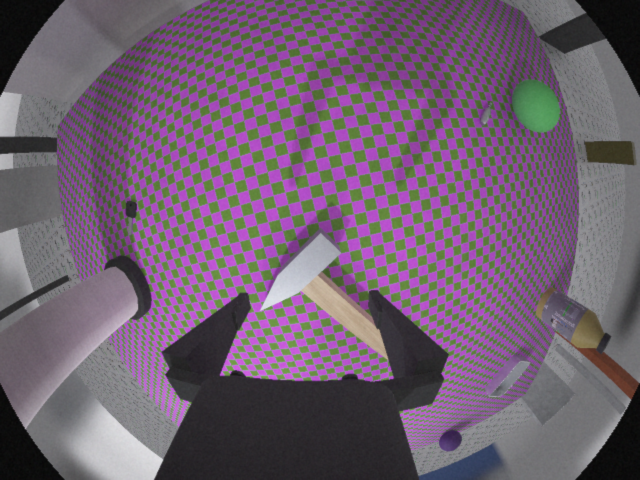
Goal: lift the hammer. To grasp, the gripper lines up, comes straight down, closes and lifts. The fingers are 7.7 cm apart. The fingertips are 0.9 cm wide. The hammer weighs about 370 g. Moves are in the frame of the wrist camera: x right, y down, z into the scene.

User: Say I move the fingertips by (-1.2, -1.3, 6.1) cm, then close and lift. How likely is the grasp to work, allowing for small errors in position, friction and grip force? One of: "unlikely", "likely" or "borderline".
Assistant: likely
